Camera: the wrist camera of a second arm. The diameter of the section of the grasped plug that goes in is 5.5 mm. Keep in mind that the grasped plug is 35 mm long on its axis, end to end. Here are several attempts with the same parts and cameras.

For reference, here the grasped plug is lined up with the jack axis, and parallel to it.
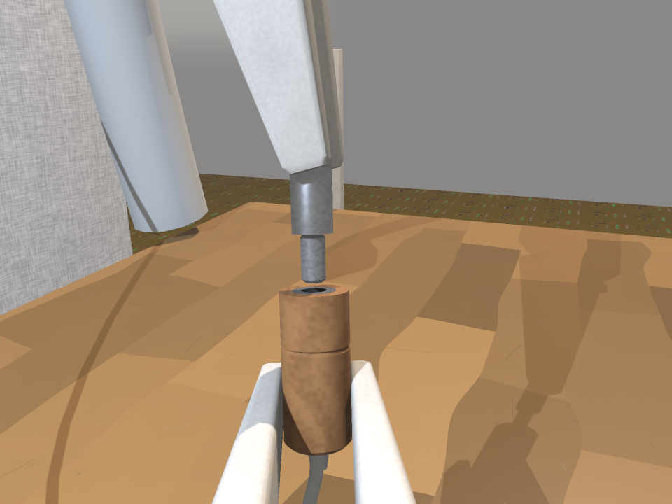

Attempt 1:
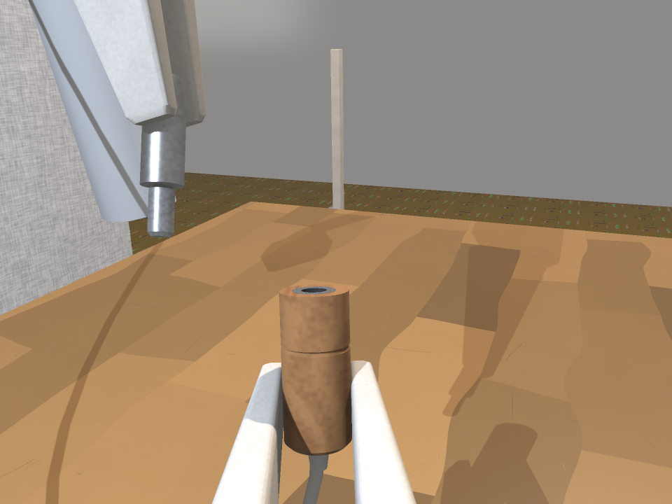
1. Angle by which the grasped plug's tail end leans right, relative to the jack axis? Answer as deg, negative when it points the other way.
4
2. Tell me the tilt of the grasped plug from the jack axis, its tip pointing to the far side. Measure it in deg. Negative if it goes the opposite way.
-10
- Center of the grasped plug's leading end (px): [160, 236]
